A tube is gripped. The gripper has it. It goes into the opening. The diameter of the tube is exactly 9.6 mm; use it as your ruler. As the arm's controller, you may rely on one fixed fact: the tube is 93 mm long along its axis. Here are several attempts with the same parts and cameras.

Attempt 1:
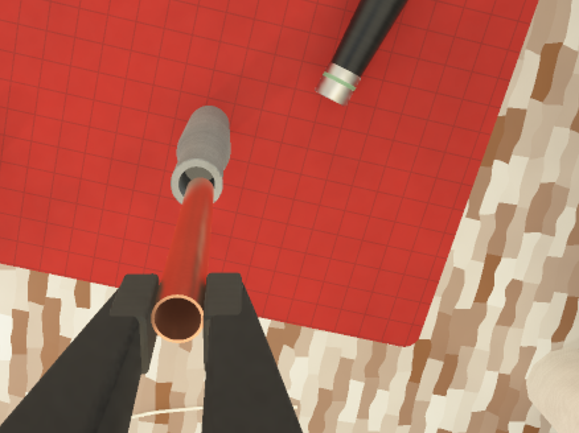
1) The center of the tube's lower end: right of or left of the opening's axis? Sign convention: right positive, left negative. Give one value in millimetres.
1.7
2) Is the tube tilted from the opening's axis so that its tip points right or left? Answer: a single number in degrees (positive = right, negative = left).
0.0
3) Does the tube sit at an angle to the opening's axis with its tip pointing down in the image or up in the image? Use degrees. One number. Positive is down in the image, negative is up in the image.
0.0
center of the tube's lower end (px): (200, 191)

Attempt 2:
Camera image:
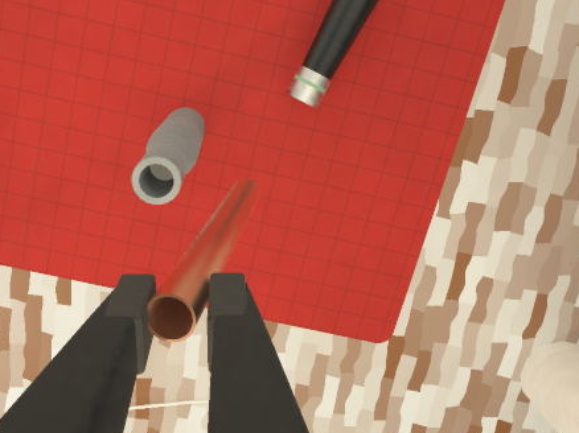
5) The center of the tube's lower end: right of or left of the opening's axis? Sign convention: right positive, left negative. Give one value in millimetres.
33.0
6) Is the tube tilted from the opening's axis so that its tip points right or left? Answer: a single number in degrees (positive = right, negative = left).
10.5
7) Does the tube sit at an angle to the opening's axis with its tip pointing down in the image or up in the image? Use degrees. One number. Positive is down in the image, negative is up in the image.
-0.4
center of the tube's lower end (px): (246, 192)

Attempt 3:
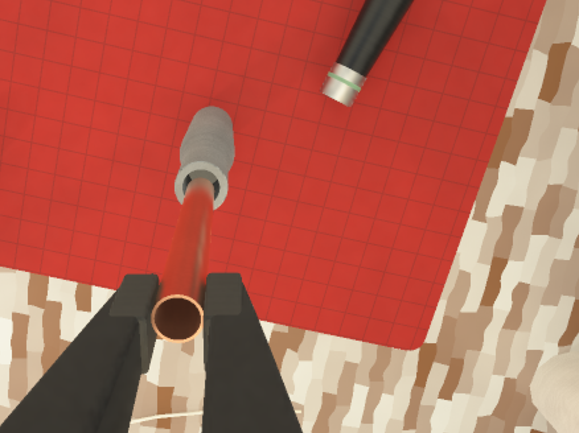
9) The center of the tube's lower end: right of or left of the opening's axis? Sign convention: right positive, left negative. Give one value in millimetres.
0.0
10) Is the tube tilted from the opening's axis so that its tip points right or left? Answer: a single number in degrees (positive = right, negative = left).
0.0
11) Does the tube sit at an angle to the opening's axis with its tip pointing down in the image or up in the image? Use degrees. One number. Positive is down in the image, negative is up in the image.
0.0
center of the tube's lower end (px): (200, 191)

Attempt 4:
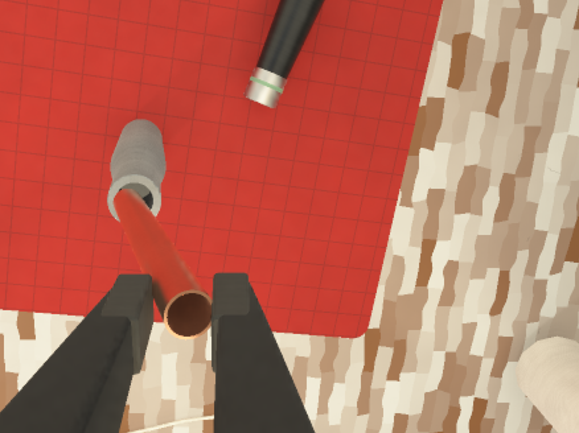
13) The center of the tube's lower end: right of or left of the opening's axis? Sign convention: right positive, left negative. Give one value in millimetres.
-2.0
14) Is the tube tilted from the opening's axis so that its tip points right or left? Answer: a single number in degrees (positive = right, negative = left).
-9.1
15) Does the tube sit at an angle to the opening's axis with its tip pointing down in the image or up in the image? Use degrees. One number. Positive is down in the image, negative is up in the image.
1.1
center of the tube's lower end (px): (127, 202)

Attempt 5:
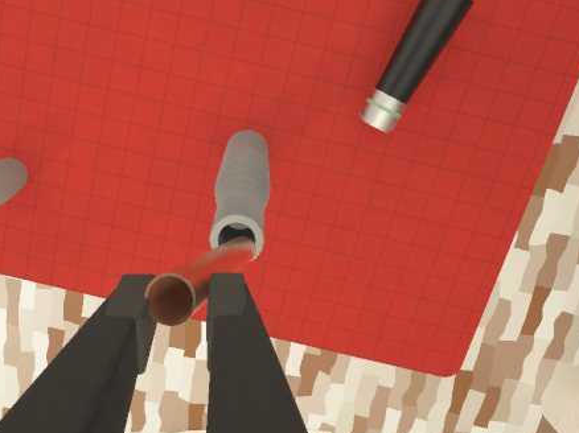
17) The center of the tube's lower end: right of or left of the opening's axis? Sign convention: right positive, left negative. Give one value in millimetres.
2.3
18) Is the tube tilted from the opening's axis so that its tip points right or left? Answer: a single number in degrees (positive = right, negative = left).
7.8
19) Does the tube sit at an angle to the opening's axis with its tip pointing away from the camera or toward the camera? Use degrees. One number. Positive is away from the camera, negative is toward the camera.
15.5
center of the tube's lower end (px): (242, 250)

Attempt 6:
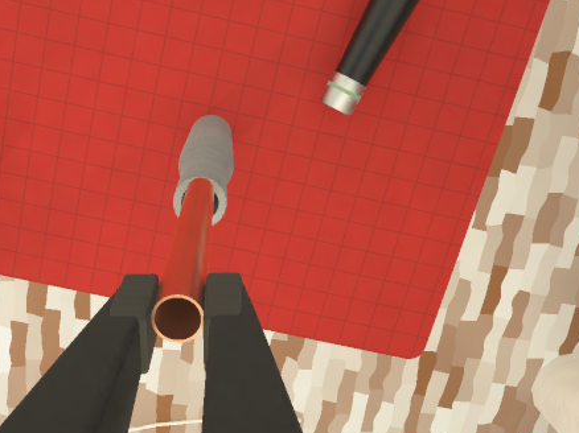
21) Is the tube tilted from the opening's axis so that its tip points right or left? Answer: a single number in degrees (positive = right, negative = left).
0.0
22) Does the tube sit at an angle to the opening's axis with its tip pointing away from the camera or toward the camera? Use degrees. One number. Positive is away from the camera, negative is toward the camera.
0.0
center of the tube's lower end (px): (200, 191)

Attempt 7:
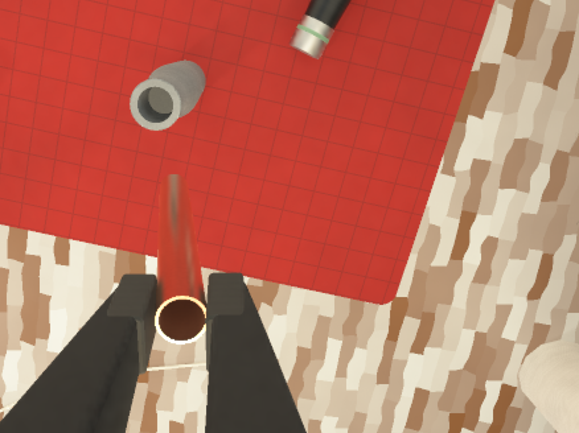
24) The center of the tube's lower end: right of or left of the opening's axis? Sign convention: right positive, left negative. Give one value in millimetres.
8.1
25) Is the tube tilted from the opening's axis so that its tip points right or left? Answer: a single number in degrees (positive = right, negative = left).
-5.9
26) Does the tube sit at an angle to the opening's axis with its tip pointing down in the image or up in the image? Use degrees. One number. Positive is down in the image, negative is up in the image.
-1.0
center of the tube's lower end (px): (174, 187)

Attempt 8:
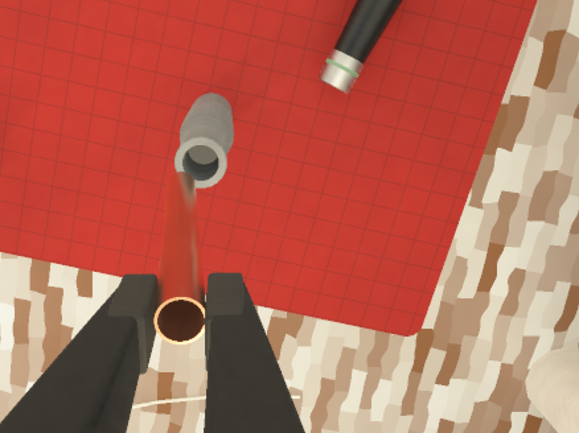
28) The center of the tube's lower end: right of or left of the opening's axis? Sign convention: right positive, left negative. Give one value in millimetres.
-6.1
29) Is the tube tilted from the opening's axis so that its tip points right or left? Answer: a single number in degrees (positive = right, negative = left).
-4.3
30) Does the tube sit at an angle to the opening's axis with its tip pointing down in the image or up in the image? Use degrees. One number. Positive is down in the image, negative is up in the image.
-1.6
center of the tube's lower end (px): (181, 185)
